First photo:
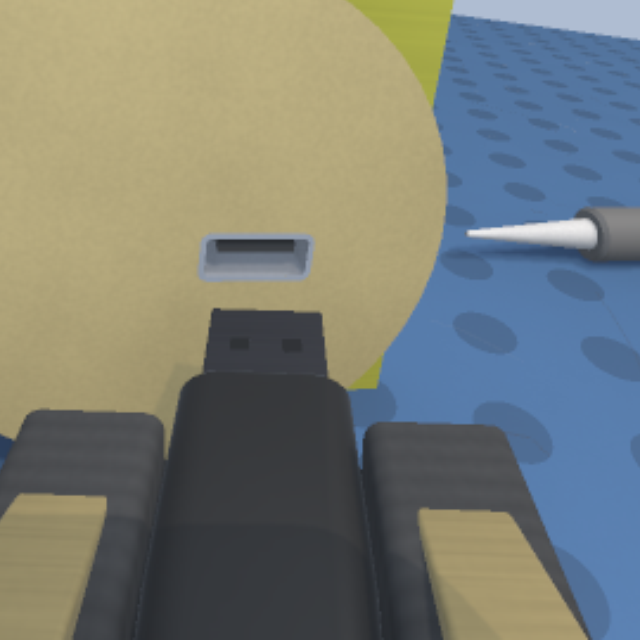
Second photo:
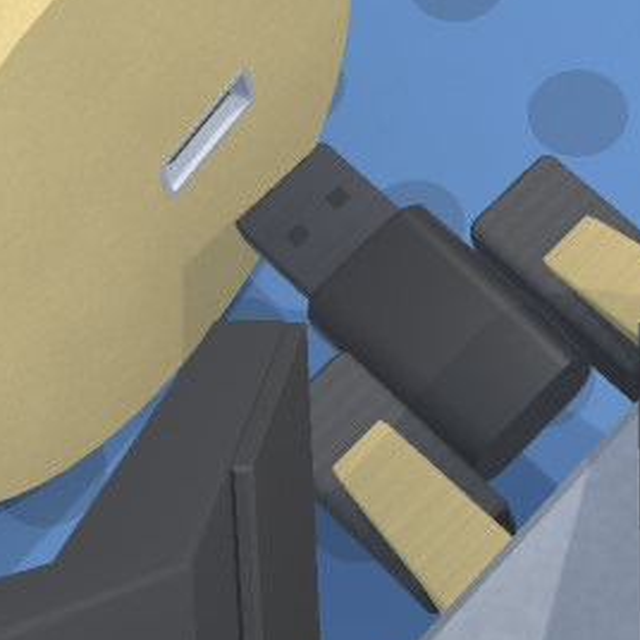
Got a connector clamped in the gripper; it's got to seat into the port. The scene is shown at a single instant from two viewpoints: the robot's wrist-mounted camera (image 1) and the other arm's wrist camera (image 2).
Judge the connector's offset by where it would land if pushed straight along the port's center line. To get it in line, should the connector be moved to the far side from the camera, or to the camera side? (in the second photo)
To the camera side, 3 mm.
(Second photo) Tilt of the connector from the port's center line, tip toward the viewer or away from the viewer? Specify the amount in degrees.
4° away
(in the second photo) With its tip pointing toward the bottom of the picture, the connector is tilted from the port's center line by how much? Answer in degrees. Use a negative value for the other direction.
-11
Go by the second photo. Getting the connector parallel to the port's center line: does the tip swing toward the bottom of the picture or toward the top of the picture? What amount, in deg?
11° down
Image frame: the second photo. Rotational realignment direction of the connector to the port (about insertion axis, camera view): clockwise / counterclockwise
clockwise
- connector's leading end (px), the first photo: [266, 326]
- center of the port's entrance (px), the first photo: [256, 257]
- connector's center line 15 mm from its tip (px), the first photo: [263, 439]
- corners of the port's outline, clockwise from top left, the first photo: [207, 238], [309, 239], [304, 275], [203, 276]
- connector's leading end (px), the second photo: [283, 189]
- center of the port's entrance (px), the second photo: [208, 133]
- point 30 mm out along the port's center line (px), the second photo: [461, 279]
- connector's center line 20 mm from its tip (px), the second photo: [423, 318]
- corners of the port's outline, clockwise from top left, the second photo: [242, 72], [251, 99], [173, 193], [163, 168]
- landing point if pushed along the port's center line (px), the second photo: [212, 149]
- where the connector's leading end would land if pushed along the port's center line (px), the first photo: [253, 279]
